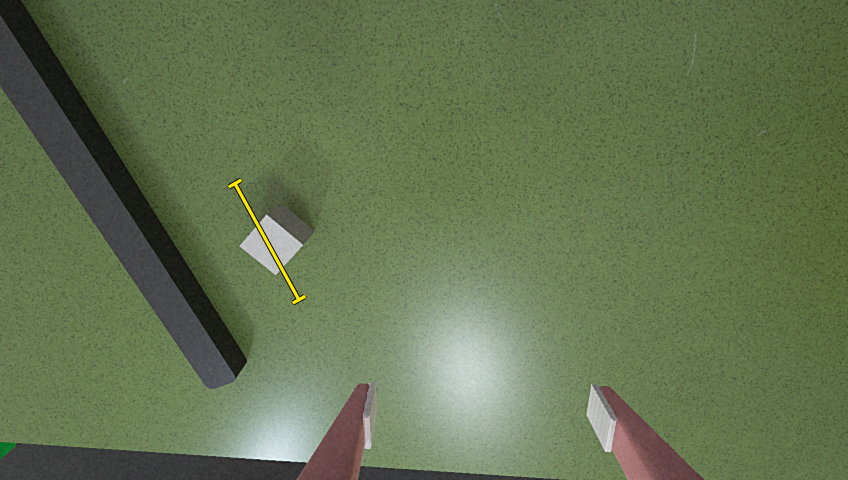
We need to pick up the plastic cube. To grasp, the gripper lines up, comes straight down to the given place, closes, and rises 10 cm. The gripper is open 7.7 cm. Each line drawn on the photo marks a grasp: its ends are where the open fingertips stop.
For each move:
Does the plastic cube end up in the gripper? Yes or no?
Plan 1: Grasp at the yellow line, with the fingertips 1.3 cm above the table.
Yes
